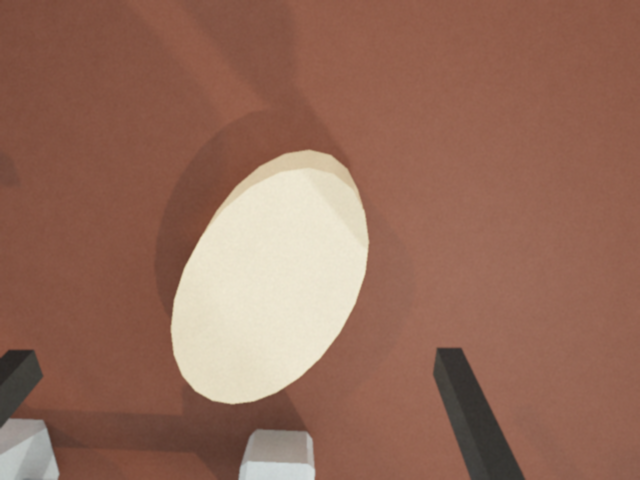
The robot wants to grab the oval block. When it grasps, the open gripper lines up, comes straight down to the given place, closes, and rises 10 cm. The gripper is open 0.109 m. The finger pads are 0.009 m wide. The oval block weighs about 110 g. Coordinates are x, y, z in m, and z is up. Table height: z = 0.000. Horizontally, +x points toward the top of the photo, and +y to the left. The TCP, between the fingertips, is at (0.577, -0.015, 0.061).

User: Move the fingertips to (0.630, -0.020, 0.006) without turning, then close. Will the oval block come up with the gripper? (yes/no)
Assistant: no

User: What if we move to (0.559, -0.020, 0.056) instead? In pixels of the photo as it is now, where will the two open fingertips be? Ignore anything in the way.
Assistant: (85, 396) and (439, 394)

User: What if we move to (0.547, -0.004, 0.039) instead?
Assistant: (69, 387) and (376, 385)

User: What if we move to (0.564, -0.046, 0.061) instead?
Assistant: (161, 397) and (534, 395)

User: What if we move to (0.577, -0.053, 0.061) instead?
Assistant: (179, 360) and (570, 358)
